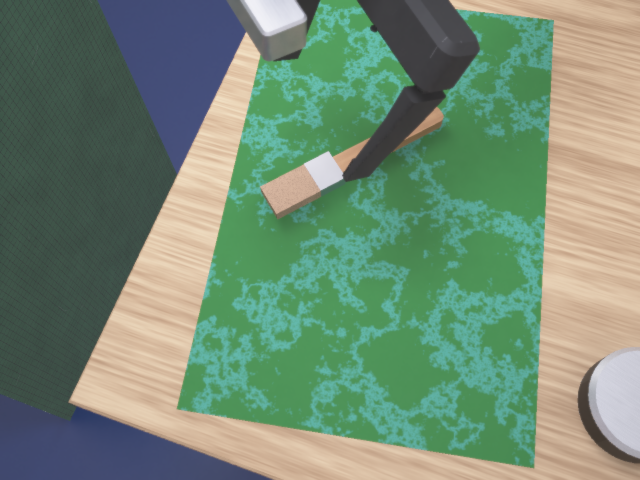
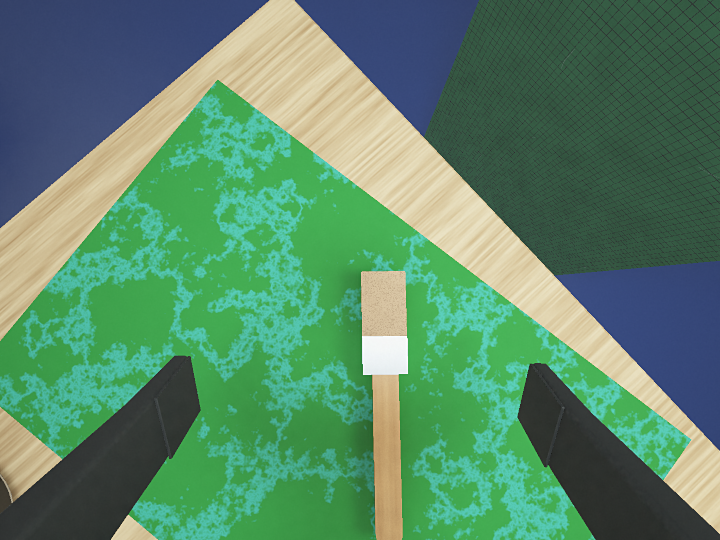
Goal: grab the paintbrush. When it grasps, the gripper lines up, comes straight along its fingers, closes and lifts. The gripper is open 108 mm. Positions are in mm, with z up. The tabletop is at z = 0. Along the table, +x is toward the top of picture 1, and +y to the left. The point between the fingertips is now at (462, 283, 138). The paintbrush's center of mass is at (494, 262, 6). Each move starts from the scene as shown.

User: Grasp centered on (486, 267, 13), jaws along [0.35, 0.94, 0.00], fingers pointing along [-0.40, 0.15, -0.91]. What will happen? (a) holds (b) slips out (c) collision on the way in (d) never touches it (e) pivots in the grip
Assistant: b

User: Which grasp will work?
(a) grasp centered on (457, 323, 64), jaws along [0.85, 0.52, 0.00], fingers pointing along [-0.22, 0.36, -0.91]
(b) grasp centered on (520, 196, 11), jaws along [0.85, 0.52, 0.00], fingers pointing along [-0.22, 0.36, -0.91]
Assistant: (b)

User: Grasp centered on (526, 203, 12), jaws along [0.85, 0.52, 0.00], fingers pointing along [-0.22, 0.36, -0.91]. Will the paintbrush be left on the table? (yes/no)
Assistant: no

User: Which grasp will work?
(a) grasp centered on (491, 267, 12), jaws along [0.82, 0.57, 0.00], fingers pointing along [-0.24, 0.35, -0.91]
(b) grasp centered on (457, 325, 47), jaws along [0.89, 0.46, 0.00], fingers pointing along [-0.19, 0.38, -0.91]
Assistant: (a)

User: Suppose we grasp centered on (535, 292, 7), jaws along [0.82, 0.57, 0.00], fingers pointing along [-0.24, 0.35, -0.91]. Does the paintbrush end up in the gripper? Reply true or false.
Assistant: false

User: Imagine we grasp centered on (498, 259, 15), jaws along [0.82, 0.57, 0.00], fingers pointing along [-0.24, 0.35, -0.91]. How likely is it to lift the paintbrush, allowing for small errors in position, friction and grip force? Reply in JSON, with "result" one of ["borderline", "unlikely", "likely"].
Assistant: {"result": "borderline"}
